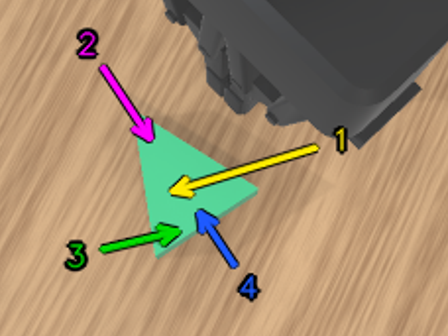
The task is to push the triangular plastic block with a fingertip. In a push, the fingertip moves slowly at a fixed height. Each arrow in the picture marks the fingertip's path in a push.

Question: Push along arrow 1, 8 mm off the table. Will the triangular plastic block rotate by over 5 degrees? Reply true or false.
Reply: true
